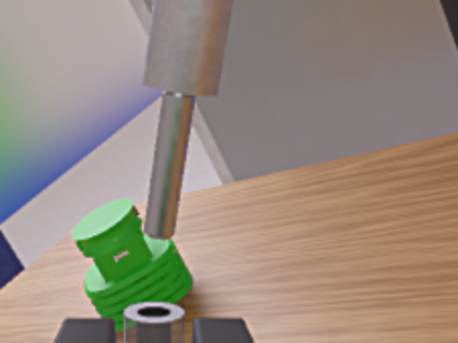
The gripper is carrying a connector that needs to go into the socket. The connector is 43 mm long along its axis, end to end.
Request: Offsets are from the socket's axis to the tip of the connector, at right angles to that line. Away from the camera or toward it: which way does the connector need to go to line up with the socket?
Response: toward
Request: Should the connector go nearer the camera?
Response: Yes
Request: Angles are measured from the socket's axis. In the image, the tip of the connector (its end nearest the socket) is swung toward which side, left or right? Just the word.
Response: left
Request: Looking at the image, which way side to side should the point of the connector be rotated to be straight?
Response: Right
